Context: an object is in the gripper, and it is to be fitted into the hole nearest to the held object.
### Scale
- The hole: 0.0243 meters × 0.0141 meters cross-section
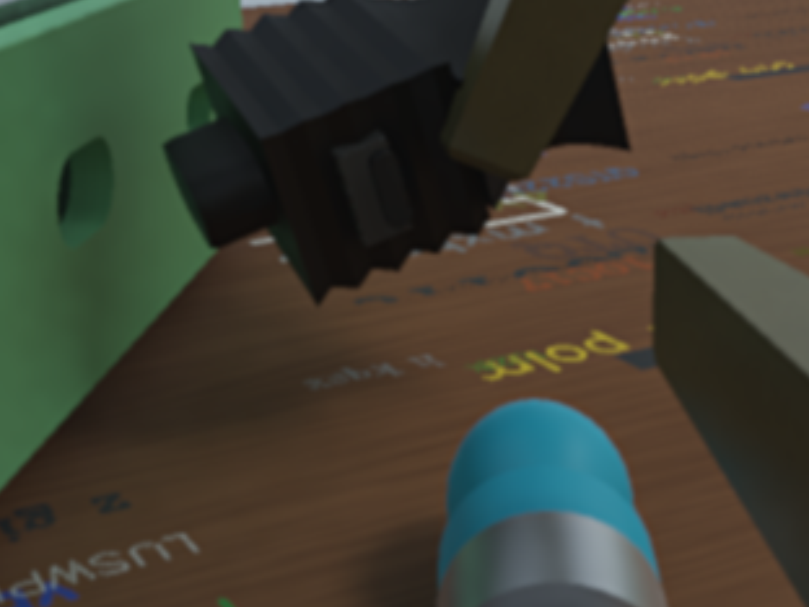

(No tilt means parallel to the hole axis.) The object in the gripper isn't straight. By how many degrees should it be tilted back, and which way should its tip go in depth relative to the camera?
21°, tip away from the camera

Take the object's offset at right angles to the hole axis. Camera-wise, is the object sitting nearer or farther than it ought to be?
farther

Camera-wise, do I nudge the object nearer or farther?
nearer

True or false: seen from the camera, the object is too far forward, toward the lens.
False

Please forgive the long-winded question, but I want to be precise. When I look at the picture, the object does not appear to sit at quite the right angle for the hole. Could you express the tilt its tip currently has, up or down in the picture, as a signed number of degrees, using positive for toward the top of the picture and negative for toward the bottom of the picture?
-24°
